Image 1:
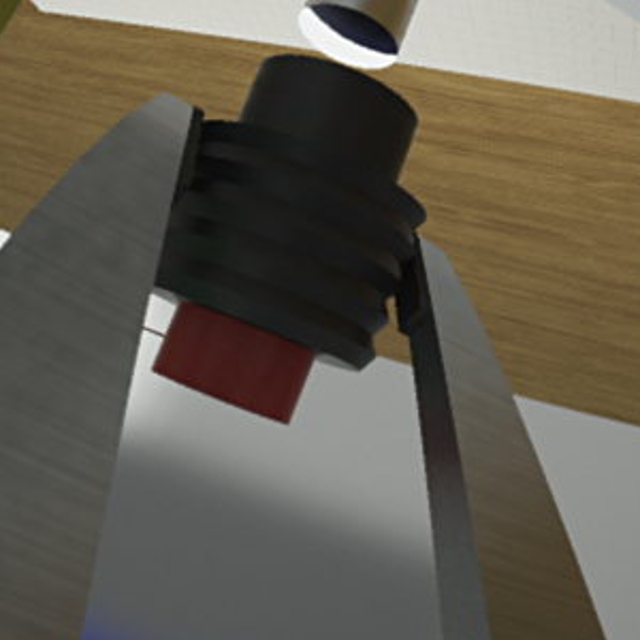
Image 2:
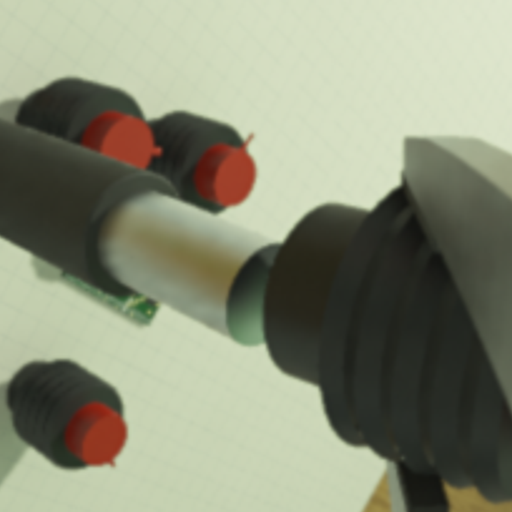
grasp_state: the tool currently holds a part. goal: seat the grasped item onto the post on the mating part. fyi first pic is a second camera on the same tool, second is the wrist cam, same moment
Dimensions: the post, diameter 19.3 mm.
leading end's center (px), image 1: (338, 95)
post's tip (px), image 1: (348, 36)
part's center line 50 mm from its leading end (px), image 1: (235, 357)
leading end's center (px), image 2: (318, 290)
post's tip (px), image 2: (265, 295)
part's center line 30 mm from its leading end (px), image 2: (475, 339)
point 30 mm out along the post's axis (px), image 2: (401, 359)
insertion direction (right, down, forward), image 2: [-0.62, -0.38, 0.69]
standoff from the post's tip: 9.9 mm
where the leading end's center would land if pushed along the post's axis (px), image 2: (275, 272)
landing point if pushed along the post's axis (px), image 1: (357, 51)

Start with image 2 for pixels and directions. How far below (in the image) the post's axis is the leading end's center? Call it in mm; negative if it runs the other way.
-4.5

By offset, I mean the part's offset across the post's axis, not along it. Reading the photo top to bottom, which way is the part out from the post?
Toward the top

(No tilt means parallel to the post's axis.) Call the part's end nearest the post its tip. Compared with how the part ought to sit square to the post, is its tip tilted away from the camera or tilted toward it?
Toward it

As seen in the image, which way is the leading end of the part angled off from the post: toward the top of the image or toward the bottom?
bottom

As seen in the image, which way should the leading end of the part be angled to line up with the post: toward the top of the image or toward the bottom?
top

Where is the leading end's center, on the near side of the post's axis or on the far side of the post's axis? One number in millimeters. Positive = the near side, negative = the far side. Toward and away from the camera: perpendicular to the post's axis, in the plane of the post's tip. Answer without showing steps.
0.0

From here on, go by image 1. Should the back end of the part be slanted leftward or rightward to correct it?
It should be slanted leftward.

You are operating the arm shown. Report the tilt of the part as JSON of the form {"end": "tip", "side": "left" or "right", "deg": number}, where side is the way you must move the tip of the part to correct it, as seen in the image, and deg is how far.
{"end": "tip", "side": "right", "deg": 2}
